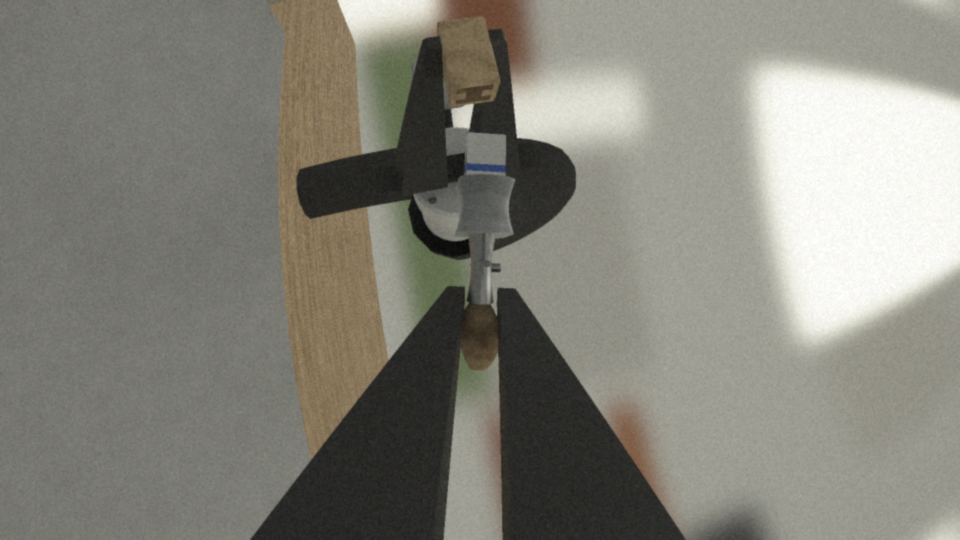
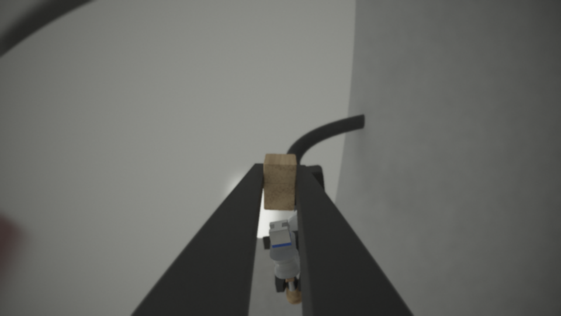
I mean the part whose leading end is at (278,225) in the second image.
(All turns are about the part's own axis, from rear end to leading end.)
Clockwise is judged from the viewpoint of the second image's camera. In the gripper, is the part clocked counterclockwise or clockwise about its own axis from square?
counterclockwise
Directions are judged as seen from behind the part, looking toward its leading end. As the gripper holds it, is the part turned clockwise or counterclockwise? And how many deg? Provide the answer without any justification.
clockwise, 6°
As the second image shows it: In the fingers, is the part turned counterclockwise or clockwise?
counterclockwise
